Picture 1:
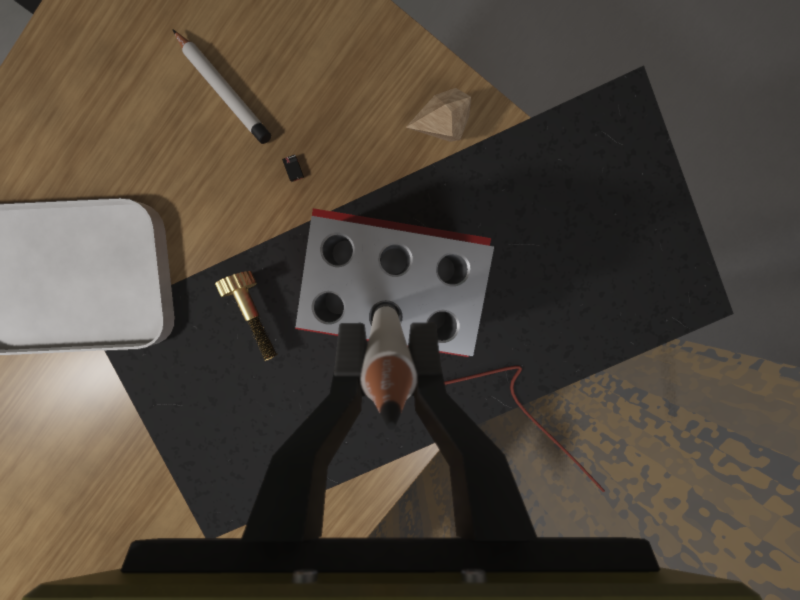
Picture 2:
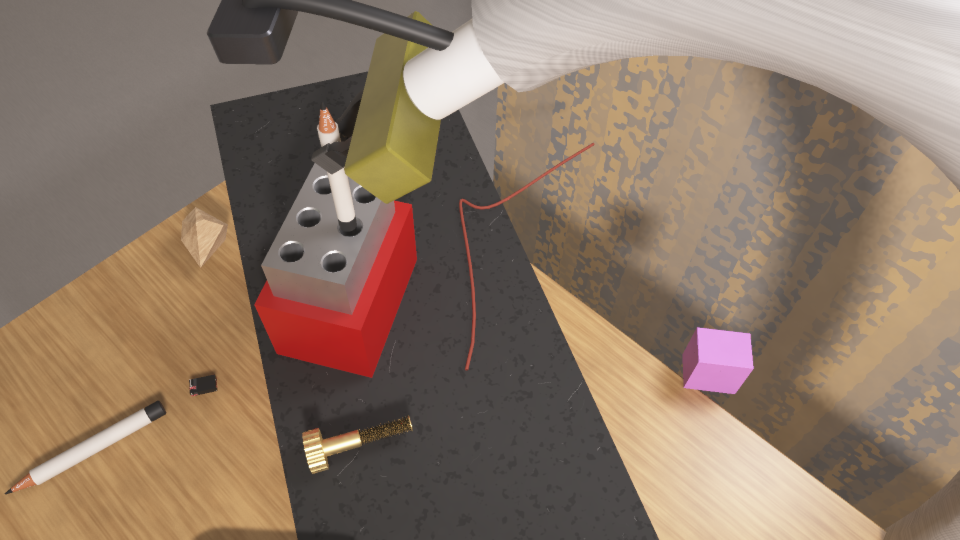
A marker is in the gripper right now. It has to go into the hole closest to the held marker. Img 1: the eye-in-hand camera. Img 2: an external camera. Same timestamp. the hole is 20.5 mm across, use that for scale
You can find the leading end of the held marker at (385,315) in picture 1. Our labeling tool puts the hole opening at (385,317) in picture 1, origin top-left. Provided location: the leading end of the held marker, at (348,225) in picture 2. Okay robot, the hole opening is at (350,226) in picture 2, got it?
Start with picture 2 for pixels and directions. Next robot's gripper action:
It's lined up and straight, so slide it straight in.
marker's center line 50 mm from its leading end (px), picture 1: (386,329)
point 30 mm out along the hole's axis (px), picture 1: (385,325)
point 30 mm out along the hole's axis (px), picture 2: (345,205)
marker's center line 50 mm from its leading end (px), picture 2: (340,188)
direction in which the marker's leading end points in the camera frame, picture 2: [-0.02, 0.57, 0.82]
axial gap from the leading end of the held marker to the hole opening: 1.5 mm
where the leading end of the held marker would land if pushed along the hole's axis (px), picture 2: (348,226)
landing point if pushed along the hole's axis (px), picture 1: (385,314)
